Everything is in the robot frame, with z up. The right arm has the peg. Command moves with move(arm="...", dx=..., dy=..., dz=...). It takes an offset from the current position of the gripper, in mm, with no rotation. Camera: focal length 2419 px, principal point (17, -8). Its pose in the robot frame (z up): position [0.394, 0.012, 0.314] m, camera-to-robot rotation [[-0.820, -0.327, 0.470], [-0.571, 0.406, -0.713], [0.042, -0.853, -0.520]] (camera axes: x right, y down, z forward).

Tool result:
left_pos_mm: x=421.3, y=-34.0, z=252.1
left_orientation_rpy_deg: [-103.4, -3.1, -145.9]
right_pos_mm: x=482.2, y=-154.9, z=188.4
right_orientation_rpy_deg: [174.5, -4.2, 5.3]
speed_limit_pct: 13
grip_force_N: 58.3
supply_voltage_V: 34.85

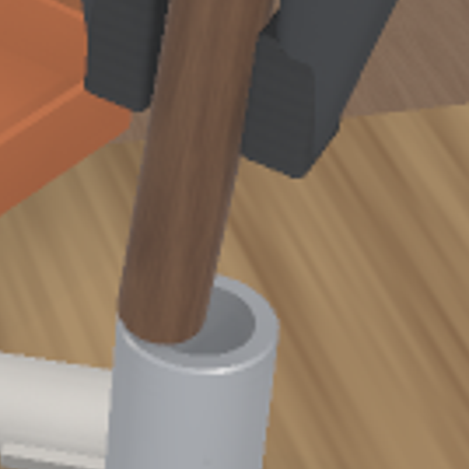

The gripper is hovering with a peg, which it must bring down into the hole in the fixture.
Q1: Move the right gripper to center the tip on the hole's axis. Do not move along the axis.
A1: move(arm="right", dx=-2.8, dy=-3.0, dz=0.0)
